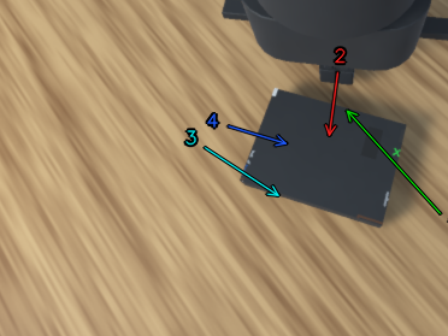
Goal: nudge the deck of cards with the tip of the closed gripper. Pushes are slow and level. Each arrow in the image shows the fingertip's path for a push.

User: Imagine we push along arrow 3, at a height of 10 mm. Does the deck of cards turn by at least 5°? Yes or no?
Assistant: Yes
